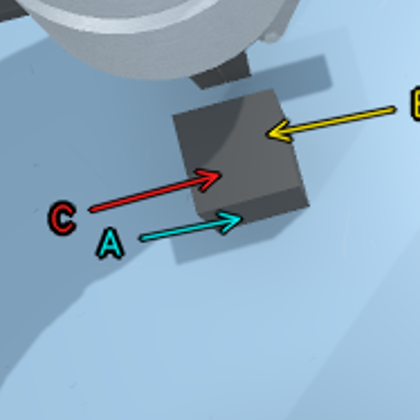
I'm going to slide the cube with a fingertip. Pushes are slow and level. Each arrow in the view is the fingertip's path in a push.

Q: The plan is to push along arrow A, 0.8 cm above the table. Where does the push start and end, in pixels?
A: From (142, 238) to (238, 219)

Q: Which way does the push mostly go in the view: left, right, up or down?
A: right

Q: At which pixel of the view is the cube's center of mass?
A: (243, 163)

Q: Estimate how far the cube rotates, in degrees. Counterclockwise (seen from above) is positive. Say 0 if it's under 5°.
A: 35
